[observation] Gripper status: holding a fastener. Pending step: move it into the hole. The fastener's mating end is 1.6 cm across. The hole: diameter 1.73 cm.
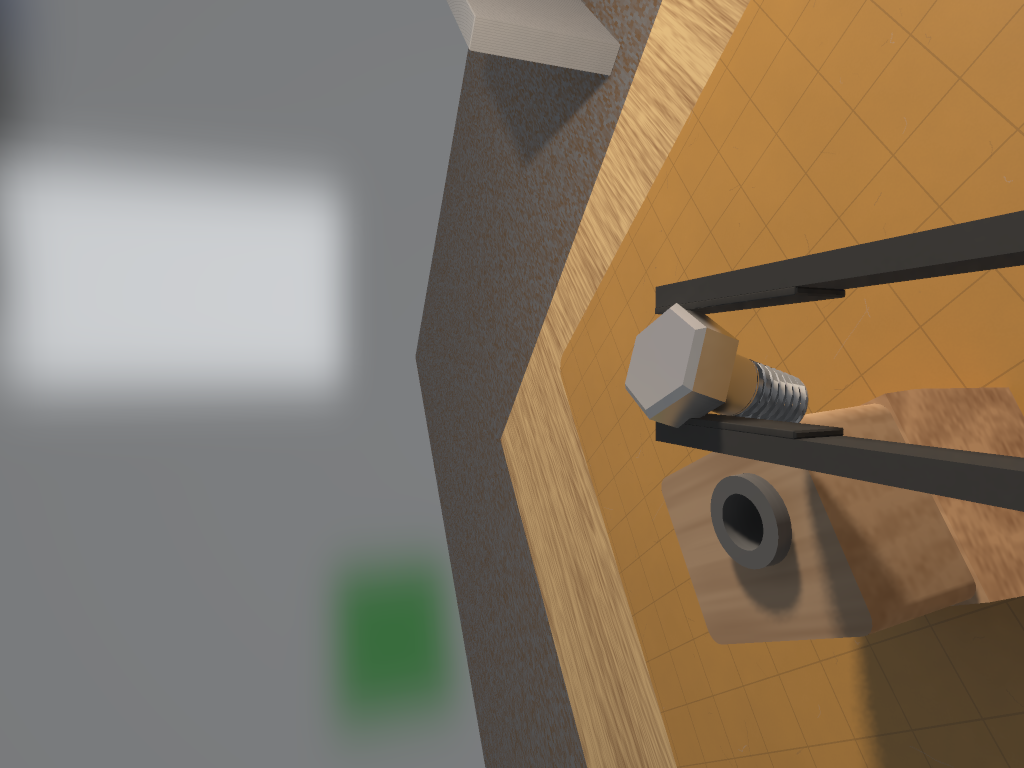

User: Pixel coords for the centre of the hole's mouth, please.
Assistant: [741, 521]
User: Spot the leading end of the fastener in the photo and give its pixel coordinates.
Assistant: [784, 404]
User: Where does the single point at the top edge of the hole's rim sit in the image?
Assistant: [734, 493]
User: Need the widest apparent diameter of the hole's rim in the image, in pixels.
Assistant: 59
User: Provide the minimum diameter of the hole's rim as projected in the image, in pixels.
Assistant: 37
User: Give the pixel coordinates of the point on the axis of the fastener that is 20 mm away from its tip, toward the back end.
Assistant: [728, 384]
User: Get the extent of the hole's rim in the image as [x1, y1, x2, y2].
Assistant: [722, 493, 763, 550]
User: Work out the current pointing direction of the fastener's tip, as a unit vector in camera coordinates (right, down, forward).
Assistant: [0.88, 0.27, 0.39]
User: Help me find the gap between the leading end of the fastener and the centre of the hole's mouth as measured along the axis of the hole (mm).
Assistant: 4.0
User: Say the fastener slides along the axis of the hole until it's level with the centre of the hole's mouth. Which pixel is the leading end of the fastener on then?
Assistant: [795, 403]
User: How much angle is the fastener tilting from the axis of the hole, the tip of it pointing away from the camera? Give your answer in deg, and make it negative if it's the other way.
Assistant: +9
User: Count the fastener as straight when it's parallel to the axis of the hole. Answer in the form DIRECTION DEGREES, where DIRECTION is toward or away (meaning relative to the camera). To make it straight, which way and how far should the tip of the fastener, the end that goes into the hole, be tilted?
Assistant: toward 9
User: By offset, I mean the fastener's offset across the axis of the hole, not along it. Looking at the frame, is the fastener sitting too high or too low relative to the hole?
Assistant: Too high
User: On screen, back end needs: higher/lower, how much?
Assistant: Lower, 20°
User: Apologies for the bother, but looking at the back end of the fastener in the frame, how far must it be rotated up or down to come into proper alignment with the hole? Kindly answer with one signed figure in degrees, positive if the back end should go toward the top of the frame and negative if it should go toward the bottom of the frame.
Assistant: -20°
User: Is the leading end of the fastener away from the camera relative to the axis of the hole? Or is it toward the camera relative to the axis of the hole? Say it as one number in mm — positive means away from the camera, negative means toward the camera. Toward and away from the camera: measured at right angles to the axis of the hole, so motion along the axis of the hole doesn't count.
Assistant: -32.8
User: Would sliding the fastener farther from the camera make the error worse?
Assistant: No
